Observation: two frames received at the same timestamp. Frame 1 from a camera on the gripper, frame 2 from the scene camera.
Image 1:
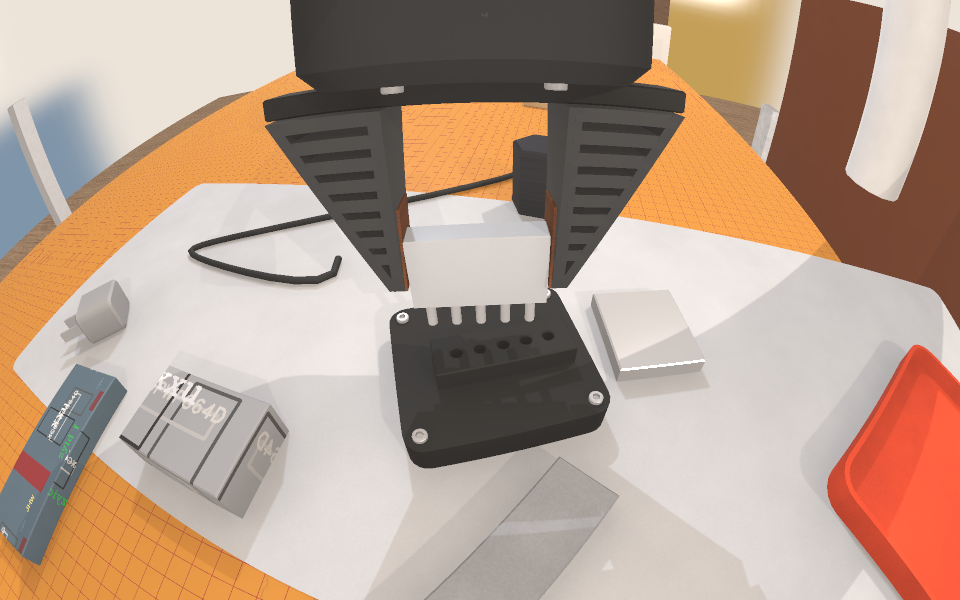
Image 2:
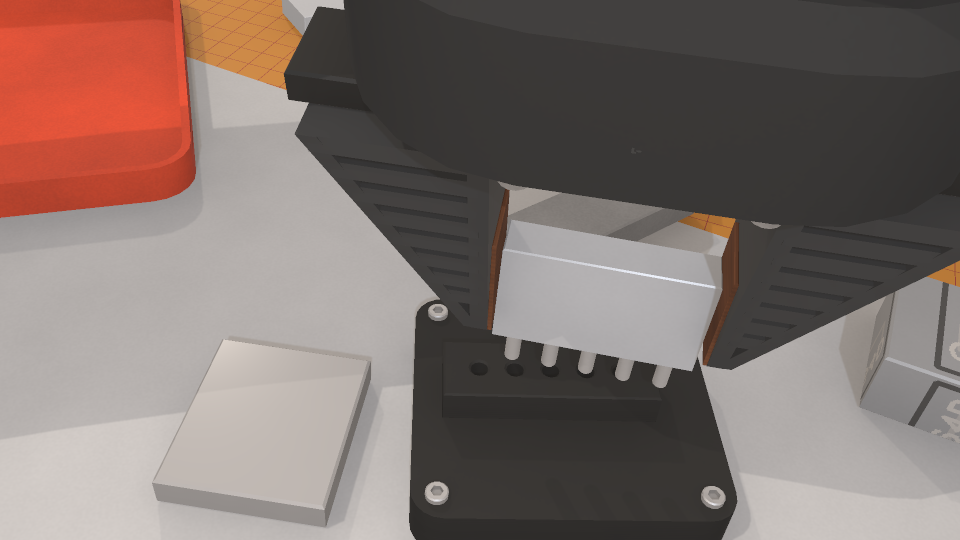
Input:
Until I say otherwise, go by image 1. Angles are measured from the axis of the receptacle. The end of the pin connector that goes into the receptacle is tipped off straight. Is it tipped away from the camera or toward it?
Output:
toward

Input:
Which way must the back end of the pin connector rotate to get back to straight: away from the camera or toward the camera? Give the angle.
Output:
Toward the camera, 3°

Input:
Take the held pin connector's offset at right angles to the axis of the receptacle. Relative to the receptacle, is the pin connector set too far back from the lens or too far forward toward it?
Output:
Too far back from the lens, 4.2 mm.

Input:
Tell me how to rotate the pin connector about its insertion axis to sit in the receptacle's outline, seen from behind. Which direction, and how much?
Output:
Counterclockwise, 12 degrees

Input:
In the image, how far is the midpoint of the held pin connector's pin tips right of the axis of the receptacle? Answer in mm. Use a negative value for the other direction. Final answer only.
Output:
-7.2

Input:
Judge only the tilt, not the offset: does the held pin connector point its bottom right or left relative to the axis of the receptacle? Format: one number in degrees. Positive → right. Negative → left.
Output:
1

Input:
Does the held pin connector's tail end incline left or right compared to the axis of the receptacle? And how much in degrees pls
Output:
left, 1°
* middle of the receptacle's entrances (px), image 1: (503, 343)
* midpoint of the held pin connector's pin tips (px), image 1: (481, 320)
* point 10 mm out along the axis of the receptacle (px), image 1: (503, 323)
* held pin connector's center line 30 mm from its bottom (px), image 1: (476, 243)
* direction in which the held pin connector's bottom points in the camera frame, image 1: [0.04, 0.77, 0.64]
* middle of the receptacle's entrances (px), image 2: (550, 369)
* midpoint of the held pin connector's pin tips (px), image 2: (585, 368)
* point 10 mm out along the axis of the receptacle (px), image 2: (556, 338)
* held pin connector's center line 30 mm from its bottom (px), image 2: (609, 268)
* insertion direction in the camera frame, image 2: [-0.07, 0.75, 0.66]
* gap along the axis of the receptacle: 7.0 mm
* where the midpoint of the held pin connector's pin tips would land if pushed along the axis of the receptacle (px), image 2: (580, 389)
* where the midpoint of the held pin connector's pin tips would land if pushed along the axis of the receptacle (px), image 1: (481, 334)

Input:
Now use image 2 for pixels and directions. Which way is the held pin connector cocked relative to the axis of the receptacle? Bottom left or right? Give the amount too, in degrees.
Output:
left, 1°

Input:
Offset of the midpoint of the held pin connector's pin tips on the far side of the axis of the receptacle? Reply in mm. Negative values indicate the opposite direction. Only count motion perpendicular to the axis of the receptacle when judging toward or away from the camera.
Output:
-4.2
